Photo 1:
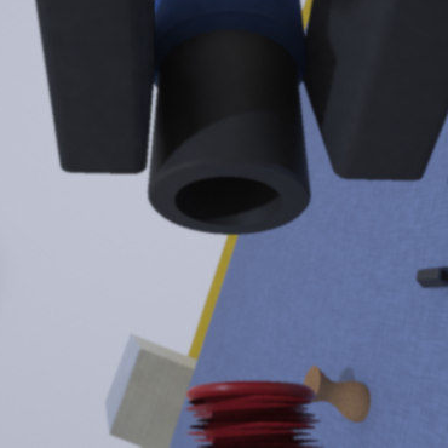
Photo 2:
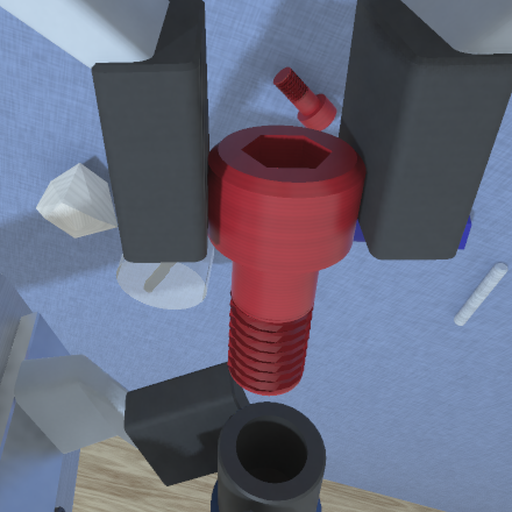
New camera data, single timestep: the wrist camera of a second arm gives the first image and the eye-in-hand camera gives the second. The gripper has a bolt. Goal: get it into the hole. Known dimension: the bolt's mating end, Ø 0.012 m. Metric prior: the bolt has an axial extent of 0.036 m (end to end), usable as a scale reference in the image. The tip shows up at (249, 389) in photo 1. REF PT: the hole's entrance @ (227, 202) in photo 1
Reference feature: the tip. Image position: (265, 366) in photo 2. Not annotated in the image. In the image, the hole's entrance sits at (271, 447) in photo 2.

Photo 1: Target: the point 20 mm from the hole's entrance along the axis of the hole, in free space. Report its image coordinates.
(228, 395)

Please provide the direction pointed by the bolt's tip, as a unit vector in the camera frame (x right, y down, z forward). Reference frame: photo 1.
[0.01, -0.83, 0.56]

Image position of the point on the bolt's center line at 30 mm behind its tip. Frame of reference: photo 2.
(282, 197)

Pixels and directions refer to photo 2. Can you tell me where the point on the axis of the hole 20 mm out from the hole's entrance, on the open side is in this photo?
(278, 373)

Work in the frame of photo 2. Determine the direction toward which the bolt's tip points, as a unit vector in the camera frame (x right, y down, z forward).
[-0.01, 0.86, 0.51]

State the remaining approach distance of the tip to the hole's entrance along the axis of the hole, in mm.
19.7 mm

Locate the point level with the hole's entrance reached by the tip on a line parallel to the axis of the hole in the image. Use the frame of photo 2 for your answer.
(260, 439)

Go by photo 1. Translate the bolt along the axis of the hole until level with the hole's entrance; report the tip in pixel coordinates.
(244, 196)

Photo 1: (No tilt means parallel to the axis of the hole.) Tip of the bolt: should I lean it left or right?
Right.

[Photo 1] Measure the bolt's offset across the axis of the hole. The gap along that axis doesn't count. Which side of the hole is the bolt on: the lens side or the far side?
the lens side

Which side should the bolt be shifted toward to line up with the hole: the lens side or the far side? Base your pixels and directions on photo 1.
the far side

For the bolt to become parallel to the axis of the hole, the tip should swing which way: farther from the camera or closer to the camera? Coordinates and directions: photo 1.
farther

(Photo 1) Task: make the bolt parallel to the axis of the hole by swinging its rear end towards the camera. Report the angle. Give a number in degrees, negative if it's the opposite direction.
2

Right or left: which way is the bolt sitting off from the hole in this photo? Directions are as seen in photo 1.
right
